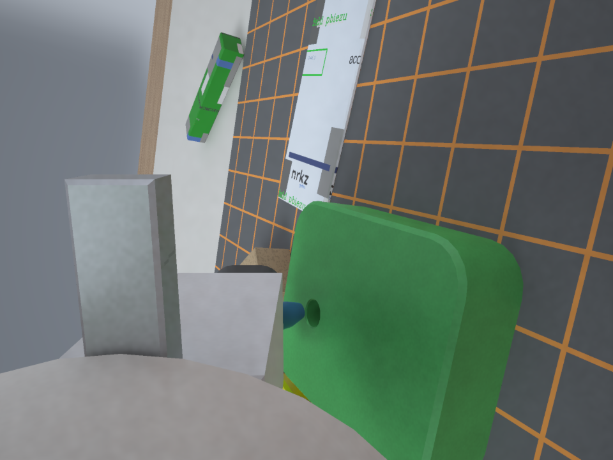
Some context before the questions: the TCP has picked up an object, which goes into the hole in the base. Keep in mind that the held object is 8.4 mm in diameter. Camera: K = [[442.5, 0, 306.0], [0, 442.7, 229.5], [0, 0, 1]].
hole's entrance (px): (312, 313)
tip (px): (300, 310)
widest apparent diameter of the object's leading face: 16 px
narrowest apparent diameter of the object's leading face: 9 px
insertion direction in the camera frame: [0.86, 0.07, 0.51]
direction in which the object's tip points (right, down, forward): [0.80, -0.13, 0.59]
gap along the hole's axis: 2.9 mm
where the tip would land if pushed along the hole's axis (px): (307, 310)
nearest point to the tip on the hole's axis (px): (304, 313)
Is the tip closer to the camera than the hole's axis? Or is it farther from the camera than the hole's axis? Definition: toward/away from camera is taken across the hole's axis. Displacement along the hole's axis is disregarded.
farther
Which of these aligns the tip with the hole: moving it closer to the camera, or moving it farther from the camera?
closer
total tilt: 12.9°
